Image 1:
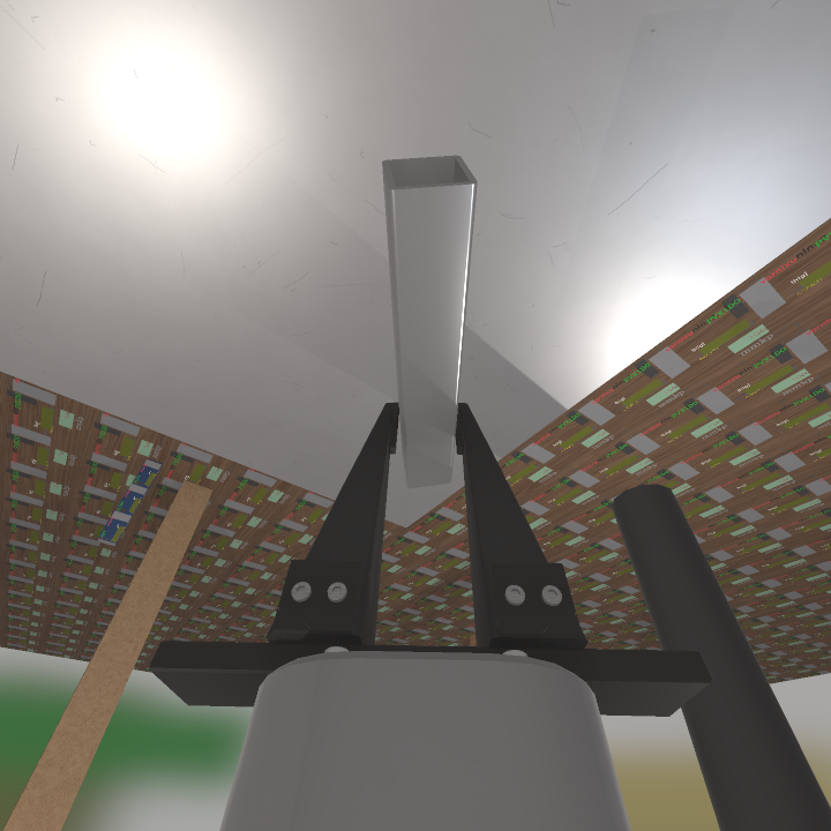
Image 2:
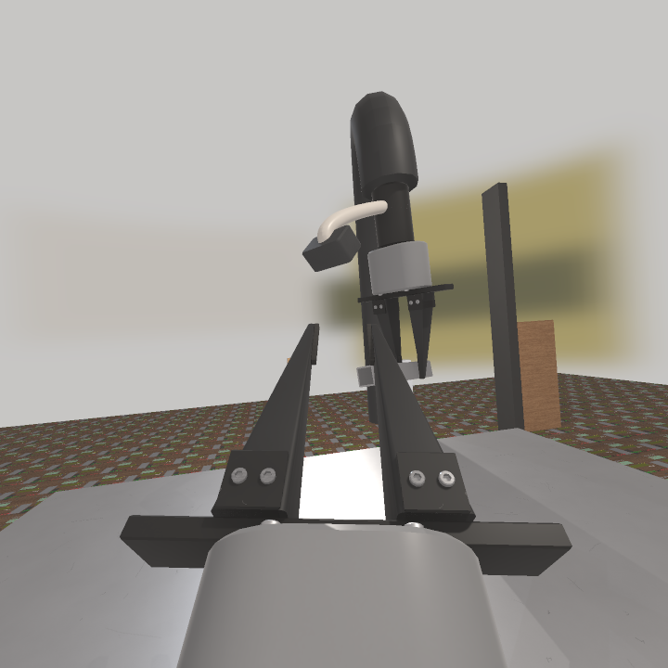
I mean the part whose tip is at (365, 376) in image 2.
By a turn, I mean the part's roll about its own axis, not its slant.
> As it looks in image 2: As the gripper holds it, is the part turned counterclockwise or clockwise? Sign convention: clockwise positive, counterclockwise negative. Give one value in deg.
-9
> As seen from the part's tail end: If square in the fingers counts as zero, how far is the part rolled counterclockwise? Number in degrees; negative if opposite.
-9
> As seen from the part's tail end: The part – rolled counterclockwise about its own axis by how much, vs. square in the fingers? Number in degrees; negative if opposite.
-9
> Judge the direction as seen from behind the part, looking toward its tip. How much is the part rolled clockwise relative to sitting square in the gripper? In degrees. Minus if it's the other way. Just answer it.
9
